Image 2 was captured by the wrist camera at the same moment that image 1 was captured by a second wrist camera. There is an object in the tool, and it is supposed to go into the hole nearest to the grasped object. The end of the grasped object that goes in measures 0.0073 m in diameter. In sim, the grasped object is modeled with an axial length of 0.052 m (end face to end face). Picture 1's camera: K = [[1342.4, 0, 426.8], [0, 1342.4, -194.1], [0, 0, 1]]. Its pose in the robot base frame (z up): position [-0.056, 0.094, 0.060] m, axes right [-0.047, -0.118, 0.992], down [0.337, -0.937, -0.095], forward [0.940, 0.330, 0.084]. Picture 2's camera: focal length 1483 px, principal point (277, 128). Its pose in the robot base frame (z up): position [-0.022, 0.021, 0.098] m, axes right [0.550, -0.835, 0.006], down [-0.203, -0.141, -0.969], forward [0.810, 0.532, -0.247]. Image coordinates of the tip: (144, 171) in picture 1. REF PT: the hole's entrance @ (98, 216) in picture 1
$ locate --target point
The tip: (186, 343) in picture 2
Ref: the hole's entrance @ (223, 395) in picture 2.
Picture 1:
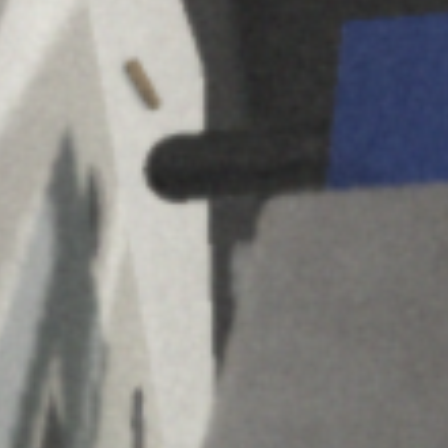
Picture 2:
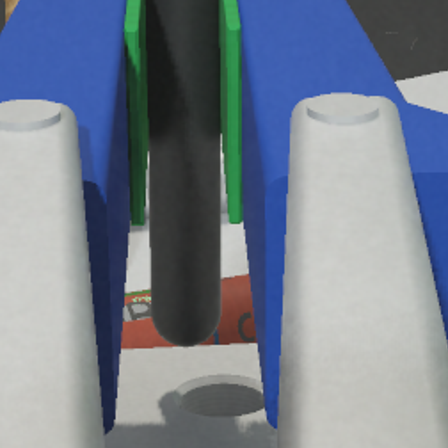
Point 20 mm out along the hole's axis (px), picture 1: (285, 194)
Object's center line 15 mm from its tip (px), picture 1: (283, 158)
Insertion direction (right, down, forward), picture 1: [-0.99, 0.10, -0.08]
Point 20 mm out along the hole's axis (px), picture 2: (223, 213)
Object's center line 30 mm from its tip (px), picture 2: (183, 65)
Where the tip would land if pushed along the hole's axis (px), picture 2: (187, 389)
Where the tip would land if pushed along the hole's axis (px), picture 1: (95, 177)

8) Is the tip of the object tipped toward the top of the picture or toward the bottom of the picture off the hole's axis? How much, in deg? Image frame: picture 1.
Up, 1°

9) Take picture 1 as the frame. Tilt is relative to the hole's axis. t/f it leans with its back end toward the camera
true

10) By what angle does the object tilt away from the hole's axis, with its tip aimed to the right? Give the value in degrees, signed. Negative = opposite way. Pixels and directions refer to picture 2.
0

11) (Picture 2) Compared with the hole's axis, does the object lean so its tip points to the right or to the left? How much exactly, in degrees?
0°
